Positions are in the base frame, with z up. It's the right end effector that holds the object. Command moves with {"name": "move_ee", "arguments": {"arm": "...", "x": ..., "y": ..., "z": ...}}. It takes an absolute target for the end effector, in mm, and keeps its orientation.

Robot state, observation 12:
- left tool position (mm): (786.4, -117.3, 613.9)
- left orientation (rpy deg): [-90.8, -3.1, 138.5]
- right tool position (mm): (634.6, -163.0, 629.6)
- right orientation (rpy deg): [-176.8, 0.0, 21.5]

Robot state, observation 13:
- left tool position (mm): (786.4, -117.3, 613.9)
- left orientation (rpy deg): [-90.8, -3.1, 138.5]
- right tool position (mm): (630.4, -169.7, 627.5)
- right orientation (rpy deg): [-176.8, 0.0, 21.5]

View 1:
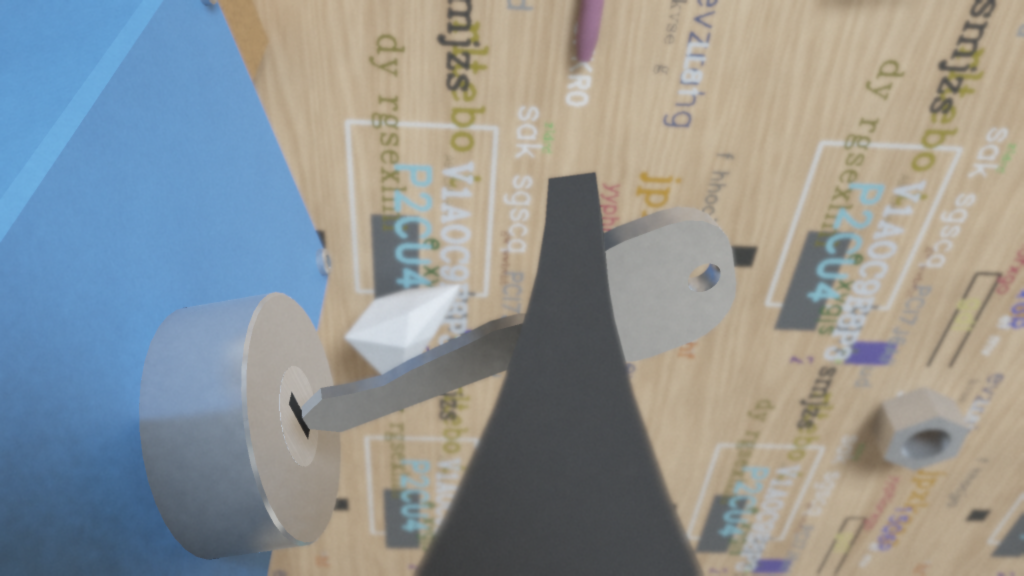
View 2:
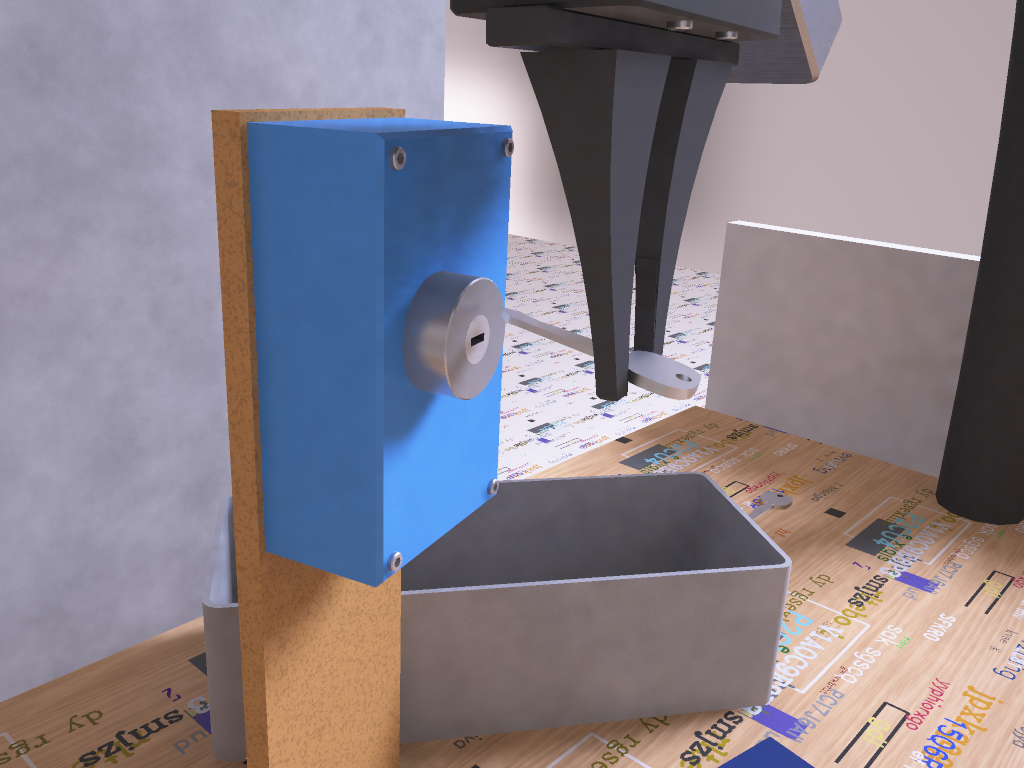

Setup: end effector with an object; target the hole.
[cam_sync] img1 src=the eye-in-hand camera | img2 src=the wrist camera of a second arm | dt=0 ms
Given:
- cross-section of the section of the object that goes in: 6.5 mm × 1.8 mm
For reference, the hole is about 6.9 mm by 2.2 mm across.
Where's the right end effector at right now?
(630.4, -169.7, 627.5)
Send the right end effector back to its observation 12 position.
{"name": "move_ee", "arguments": {"arm": "right", "x": 634.6, "y": -163.0, "z": 629.6}}
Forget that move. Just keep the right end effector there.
{"name": "move_ee", "arguments": {"arm": "right", "x": 630.4, "y": -169.7, "z": 627.5}}
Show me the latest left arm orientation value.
[-90.8, -3.1, 138.5]
